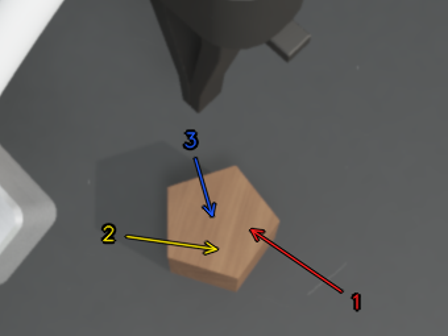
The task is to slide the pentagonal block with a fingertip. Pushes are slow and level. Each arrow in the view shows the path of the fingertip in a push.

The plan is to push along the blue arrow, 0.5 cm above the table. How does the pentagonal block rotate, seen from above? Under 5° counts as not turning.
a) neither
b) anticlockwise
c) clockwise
a
